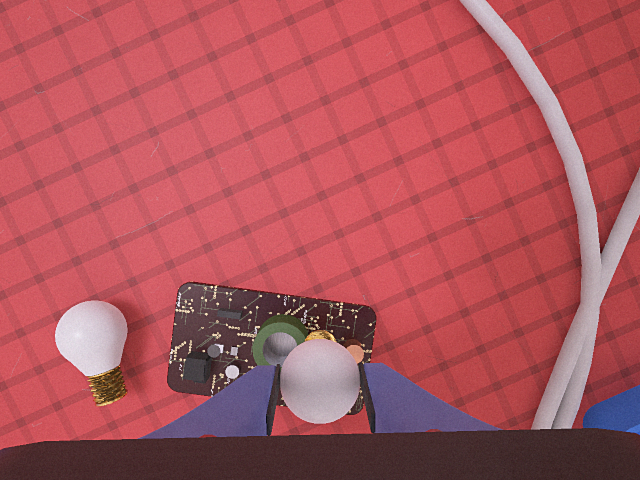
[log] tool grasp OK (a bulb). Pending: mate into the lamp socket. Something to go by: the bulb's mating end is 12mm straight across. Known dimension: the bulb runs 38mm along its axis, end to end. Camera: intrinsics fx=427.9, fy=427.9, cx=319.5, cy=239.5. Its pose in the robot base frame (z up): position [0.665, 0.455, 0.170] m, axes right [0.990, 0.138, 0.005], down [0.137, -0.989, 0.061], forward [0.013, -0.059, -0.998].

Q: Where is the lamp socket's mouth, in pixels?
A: [280, 349]
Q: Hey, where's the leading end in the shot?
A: [320, 344]
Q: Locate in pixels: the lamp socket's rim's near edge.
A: [282, 332]
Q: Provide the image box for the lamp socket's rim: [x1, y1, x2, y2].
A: [262, 332, 298, 367]
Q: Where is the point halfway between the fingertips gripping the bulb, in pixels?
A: [319, 371]
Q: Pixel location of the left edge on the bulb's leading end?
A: [304, 342]
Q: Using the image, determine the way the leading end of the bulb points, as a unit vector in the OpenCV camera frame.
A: [0.00, -0.15, 0.99]
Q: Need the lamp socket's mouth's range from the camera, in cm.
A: 16.2 cm
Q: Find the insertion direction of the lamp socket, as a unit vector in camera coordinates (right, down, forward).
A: [0.00, -0.06, 1.00]
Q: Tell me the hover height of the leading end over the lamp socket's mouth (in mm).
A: 4 mm
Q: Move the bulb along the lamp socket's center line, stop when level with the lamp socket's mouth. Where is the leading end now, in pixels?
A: [320, 341]
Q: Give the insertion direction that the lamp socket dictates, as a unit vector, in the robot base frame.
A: [0.00, 0.00, -1.00]
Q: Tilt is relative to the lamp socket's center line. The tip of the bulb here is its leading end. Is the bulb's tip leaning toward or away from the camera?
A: It's leaning toward the camera.
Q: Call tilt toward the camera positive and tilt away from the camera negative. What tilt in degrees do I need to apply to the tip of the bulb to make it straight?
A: -5°
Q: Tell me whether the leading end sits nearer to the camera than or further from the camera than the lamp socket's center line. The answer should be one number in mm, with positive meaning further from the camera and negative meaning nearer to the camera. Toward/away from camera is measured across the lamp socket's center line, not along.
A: -5
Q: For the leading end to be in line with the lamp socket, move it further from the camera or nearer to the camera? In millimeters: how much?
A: further, 5 mm
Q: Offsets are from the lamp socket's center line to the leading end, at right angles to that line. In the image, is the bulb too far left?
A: No
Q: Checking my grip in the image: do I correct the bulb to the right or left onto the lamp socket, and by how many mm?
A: Left, 14 mm
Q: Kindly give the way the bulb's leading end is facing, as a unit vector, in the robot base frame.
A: [0.00, 0.09, -1.00]
